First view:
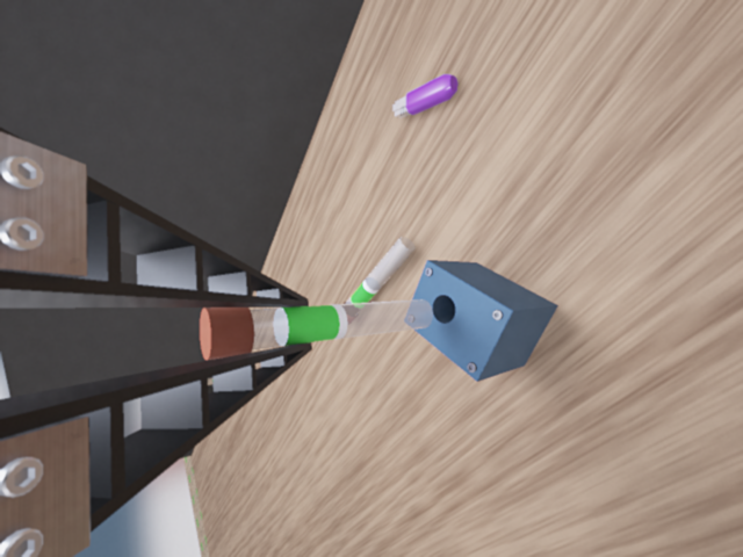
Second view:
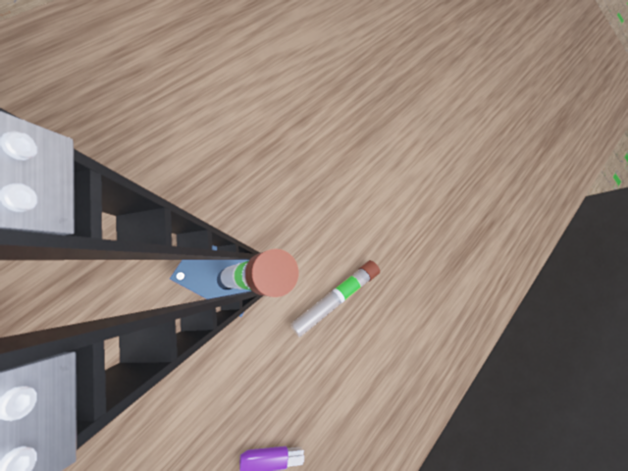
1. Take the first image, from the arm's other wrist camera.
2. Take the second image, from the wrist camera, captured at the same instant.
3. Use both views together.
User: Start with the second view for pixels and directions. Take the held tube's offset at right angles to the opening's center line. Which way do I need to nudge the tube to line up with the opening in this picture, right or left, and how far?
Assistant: Left, 1.5 mm
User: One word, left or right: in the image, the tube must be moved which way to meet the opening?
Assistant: left
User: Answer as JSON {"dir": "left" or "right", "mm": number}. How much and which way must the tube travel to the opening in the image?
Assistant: {"dir": "left", "mm": 1.5}
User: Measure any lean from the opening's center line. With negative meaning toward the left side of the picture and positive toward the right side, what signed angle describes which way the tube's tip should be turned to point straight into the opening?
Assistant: +3.8°
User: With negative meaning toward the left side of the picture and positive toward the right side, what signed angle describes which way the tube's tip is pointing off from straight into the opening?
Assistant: -3.8°
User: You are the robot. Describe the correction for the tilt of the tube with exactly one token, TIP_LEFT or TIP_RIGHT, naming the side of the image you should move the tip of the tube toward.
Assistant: TIP_RIGHT
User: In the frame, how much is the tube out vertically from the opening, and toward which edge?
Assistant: 1.6 mm, toward the top edge
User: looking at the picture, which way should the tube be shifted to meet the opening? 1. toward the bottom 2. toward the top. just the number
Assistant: 1
